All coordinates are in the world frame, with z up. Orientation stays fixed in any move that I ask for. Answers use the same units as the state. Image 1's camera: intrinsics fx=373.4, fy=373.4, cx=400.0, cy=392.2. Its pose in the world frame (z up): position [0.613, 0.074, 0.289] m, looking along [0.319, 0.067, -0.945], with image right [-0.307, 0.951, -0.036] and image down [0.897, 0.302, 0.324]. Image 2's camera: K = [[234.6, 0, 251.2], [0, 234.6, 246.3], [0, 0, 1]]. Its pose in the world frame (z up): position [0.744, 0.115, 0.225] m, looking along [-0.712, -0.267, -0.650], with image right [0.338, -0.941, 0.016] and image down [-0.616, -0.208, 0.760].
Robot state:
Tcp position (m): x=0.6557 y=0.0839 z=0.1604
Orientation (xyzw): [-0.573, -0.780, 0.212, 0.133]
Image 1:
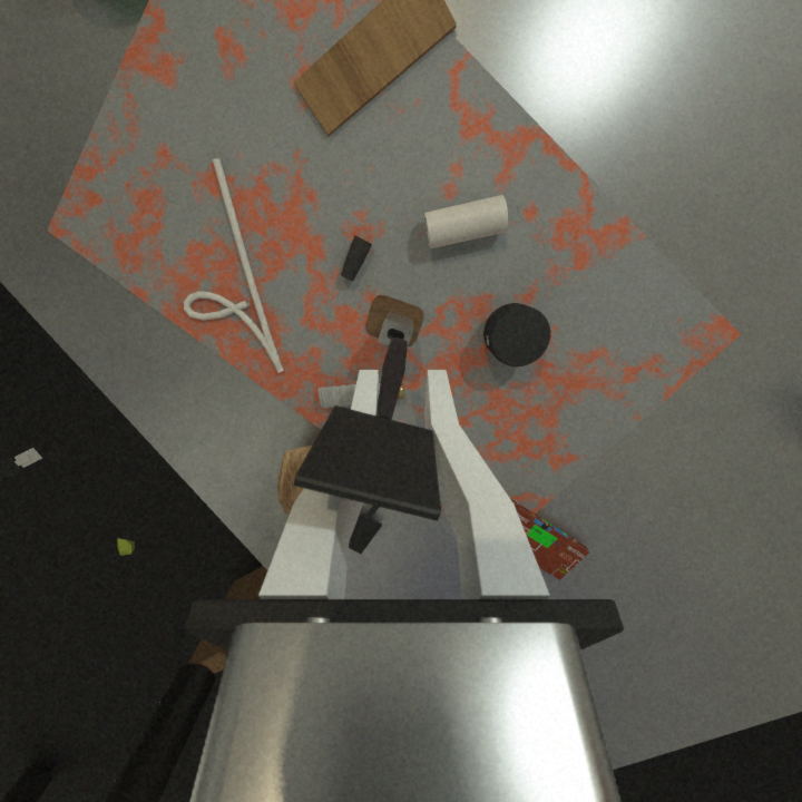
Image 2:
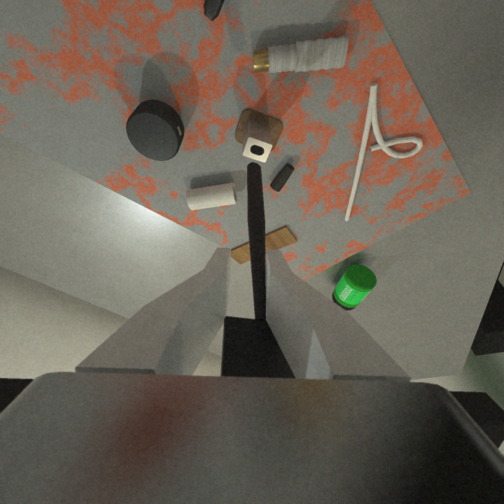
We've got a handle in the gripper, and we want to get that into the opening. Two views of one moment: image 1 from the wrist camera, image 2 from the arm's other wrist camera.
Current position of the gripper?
x=0.6557 y=0.0839 z=0.1604
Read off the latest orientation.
[-0.573, -0.780, 0.212, 0.133]
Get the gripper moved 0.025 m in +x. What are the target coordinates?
x=0.6807 y=0.0839 z=0.1604
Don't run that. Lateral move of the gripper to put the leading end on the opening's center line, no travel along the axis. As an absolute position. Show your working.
Now at x=0.6557 y=0.0839 z=0.1604
Move by x=0.0008 y=-0.0030 z=0.0000
x: 0.6557 + 0.0008 = 0.6565
y: 0.0839 - 0.0030 = 0.0809
z: 0.1604 + 0.0000 = 0.1604
=> x=0.6565 y=0.0809 z=0.1604
